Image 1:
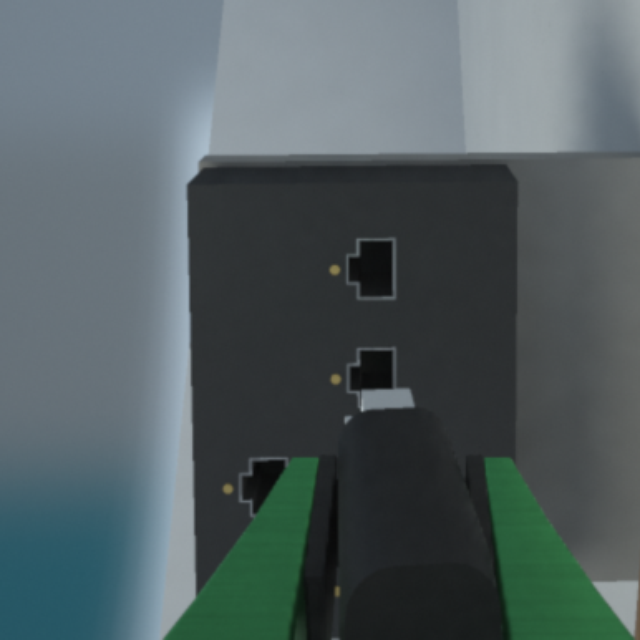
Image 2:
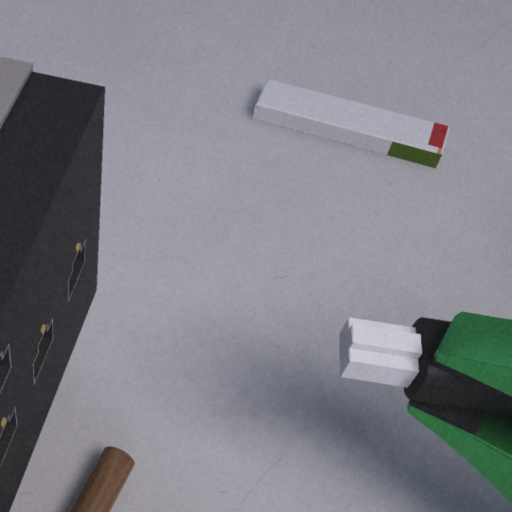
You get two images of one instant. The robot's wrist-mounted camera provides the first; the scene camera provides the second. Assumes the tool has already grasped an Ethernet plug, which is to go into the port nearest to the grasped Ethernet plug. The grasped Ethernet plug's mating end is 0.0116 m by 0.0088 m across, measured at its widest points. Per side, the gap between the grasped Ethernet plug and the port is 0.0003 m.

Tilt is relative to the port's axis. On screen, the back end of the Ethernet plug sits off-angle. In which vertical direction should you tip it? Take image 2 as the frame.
Down
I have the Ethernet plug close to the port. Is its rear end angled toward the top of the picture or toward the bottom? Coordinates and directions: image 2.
Top
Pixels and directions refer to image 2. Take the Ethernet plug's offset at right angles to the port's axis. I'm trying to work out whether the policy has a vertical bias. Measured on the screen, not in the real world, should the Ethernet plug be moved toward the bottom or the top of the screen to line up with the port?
Top
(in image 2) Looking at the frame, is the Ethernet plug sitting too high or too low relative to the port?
Too low
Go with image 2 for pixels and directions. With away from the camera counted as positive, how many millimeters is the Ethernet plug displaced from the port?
0.9 mm
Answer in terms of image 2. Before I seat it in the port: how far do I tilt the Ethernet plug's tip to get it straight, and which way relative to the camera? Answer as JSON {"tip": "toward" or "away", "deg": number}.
{"tip": "away", "deg": 8}
